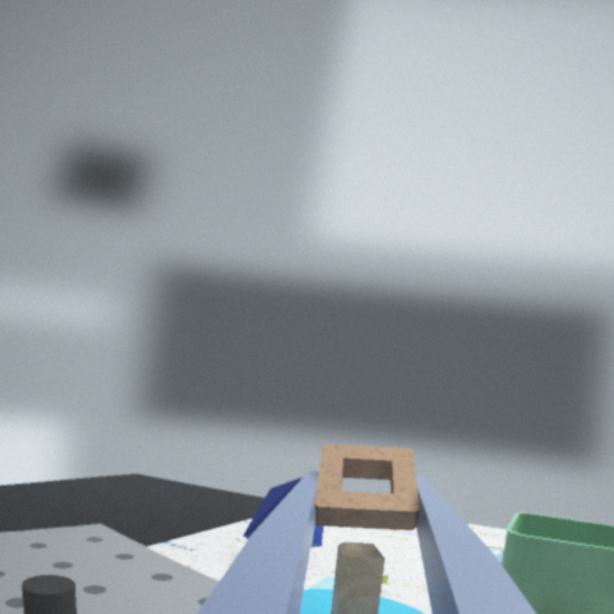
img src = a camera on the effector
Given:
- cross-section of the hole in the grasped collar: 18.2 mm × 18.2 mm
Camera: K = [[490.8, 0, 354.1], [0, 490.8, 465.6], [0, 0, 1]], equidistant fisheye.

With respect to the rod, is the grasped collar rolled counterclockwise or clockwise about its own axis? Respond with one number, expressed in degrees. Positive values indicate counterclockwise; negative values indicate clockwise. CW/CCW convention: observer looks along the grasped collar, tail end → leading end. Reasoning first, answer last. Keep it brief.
Across its leading end, its midline runs from [318, 492] to [412, 497]
Matched to the rod, that would run from [318, 497] to [412, 493]
So it's rolled about 8° clockwise
=> -8
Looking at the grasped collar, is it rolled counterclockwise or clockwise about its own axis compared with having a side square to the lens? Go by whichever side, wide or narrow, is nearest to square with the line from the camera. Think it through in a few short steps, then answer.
Across its leading end, its midline runs from [318, 492] to [412, 497]
Square to the camera, that would run from [319, 491] to [412, 499]
So it's rolled about 3° counterclockwise
=> counterclockwise
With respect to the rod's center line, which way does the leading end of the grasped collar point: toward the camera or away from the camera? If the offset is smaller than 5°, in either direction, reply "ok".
away
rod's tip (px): [361, 546]
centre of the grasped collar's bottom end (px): [366, 495]
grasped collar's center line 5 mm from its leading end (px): [366, 485]
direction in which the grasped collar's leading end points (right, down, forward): [-0.05, 0.77, 0.63]
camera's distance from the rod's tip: 18.2 cm
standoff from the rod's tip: 18.7 mm
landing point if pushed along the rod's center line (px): [360, 544]
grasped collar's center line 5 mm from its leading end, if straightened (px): [367, 481]
